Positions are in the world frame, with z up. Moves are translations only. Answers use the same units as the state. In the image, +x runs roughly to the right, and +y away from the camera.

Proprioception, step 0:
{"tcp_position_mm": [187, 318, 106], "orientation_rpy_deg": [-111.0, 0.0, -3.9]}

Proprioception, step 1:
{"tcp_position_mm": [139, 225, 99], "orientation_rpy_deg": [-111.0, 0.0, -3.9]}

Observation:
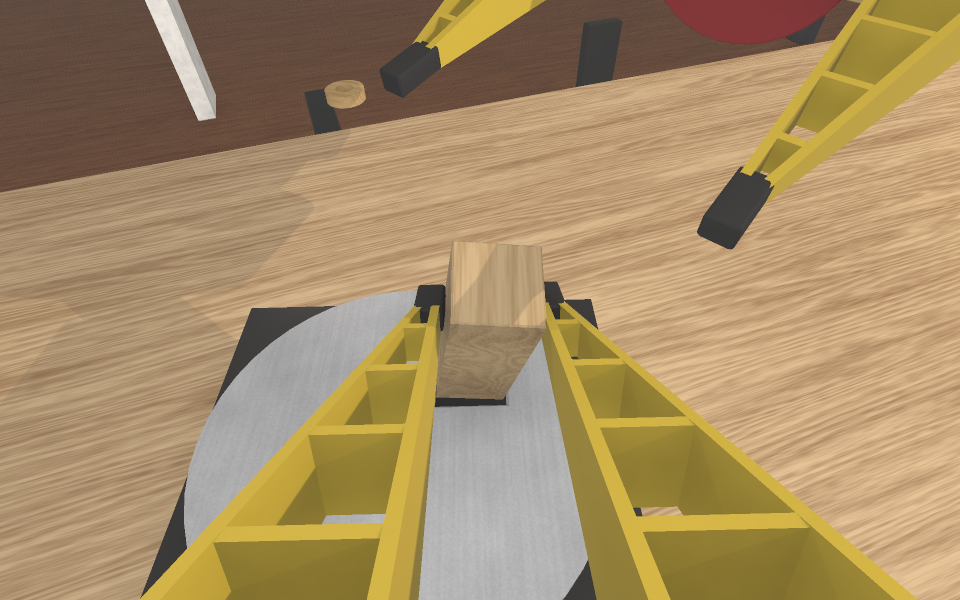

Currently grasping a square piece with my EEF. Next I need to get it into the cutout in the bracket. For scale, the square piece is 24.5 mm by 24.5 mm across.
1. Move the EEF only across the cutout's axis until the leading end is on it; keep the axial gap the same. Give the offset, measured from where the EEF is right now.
[0, 0, 0]
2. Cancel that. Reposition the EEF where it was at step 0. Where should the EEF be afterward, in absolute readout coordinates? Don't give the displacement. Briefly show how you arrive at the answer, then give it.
Now at [139, 225, 99]
Move by [48, 93, 7]
x: 139 + 48 = 187
y: 225 + 93 = 318
z: 99 + 7 = 106
Answer: [187, 318, 106]
